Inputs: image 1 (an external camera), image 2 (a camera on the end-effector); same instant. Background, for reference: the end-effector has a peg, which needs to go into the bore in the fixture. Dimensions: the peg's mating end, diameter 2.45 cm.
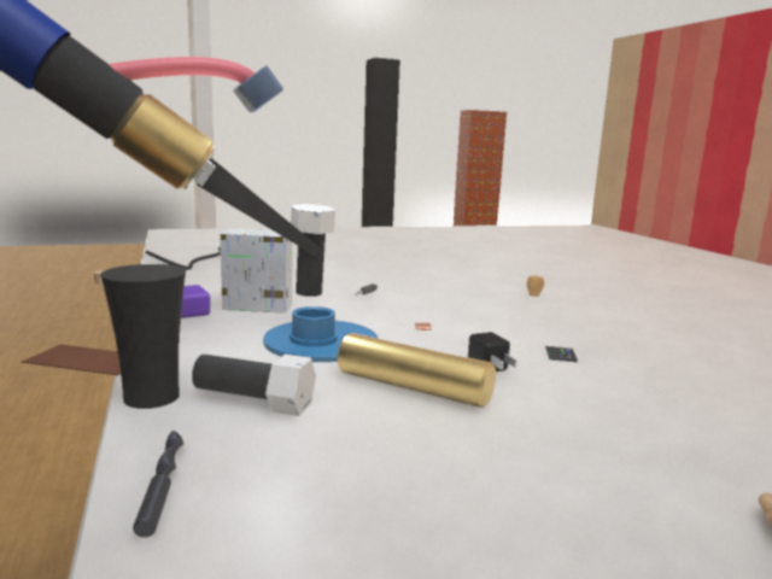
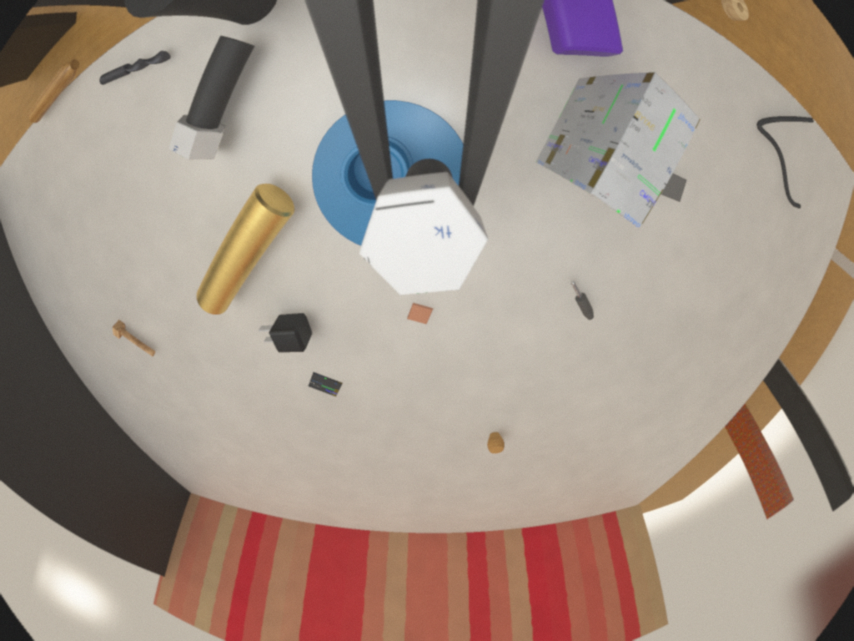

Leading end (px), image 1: [308, 293]
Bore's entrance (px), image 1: [313, 312]
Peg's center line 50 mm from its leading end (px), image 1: [311, 239]
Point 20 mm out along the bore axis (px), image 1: [314, 289]
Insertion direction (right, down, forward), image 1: [-0.04, 0.97, 0.25]
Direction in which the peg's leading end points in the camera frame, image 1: [-0.08, 0.96, 0.26]
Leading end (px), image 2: [429, 180]
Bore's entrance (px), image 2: [373, 175]
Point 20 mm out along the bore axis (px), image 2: [366, 183]
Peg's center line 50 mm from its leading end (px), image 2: [425, 213]
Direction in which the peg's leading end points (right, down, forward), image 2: [0.04, -0.64, 0.76]
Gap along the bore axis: 9.1 mm
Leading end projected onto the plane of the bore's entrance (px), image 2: [429, 177]
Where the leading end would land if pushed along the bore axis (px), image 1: [308, 302]
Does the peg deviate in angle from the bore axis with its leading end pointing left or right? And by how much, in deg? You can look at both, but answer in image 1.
Left, 2°
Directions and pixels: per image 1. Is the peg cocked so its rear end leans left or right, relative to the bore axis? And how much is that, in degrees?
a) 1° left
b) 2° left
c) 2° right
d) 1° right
c
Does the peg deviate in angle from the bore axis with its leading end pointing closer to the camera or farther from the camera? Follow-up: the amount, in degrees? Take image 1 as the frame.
Farther, 1°
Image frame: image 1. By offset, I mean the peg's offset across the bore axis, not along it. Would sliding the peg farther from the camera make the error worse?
Yes
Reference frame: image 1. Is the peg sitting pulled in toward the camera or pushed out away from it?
Pushed out away from the camera, 29.9 mm.
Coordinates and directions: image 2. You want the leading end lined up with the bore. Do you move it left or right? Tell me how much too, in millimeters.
Left, 30.2 mm
